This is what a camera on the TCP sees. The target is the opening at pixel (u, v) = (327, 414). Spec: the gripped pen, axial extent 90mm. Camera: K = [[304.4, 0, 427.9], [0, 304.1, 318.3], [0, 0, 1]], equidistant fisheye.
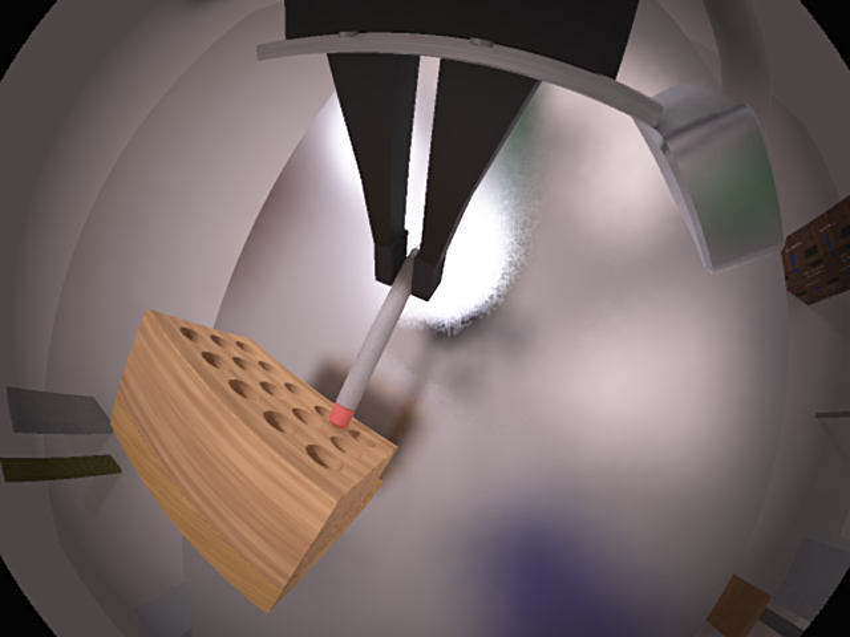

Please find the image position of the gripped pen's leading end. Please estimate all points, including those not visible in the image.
[337, 423]

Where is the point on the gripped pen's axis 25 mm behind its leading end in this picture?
[362, 370]

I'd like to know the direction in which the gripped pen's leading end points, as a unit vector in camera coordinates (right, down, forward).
[-0.43, 0.89, -0.15]

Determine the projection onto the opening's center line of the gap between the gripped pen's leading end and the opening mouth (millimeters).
1.6 mm

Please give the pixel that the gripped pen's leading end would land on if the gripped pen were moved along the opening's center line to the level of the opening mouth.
[335, 427]

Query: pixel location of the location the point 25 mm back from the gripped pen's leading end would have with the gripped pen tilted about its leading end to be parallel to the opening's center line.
[367, 373]

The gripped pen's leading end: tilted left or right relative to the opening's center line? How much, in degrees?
right, 5°

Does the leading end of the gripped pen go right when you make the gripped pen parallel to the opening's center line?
no

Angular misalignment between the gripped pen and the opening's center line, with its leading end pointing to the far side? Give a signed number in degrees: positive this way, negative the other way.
-1

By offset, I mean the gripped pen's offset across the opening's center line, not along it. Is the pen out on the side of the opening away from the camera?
No

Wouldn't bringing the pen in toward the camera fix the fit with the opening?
No

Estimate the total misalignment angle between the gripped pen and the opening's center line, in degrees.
5°
